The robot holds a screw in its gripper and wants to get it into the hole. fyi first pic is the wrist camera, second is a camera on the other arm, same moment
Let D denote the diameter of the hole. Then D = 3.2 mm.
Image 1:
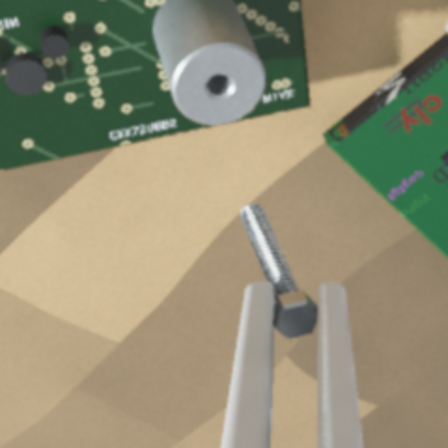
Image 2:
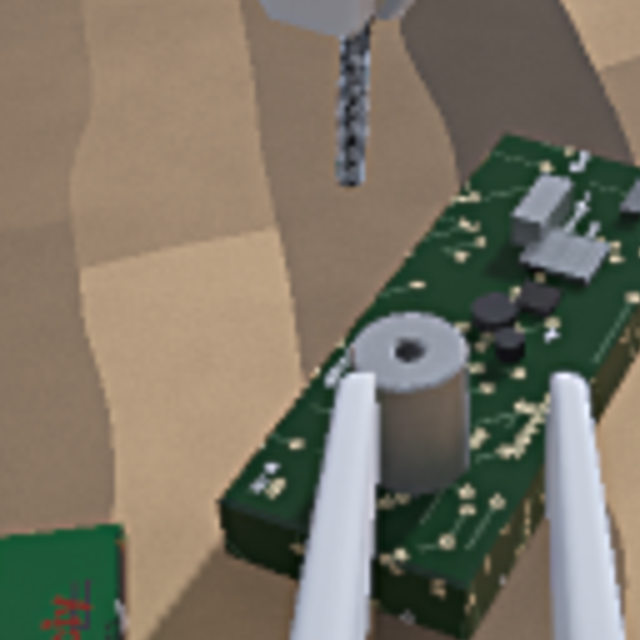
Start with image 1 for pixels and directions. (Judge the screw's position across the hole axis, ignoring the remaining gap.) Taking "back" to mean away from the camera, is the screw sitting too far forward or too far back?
too far back
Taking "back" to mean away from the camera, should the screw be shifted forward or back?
forward
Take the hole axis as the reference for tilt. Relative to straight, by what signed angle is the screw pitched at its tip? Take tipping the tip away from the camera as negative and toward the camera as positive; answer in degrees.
-7°
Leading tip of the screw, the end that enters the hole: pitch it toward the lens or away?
Toward the lens
